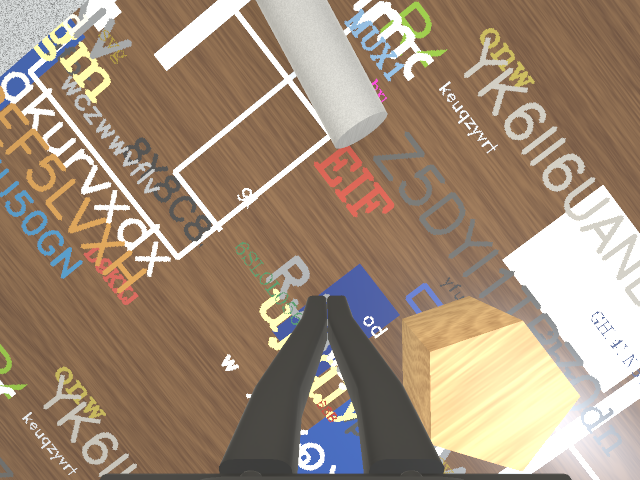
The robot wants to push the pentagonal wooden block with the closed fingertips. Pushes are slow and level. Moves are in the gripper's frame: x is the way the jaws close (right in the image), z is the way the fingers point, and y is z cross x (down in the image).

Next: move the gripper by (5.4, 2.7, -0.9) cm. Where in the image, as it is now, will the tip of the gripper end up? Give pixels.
(432, 360)

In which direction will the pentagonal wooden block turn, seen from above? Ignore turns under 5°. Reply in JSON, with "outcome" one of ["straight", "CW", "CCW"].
{"outcome": "straight"}
